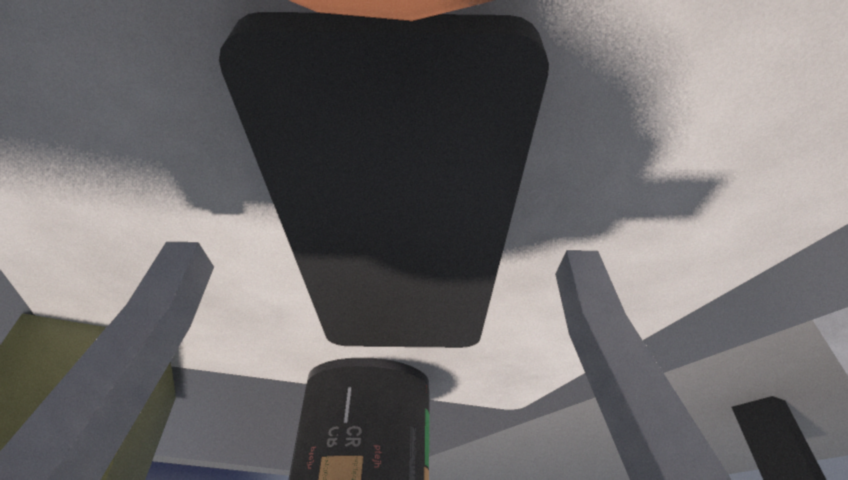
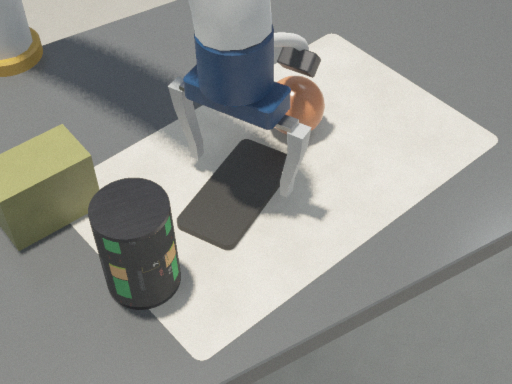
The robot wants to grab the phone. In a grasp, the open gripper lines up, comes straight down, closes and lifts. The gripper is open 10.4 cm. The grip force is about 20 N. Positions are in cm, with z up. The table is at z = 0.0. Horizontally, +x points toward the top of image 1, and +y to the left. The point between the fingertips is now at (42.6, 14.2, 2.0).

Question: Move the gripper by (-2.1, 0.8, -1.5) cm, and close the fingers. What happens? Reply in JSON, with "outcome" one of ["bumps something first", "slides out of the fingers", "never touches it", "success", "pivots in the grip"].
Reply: {"outcome": "success"}

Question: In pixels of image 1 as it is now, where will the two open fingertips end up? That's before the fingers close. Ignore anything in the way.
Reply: (221, 255) and (513, 261)

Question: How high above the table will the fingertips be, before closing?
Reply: 0.5 cm

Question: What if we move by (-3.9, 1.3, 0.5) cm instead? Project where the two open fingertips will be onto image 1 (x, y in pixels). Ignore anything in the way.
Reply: (208, 331) and (498, 337)

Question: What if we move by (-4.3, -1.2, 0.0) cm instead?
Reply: (285, 324) and (562, 329)
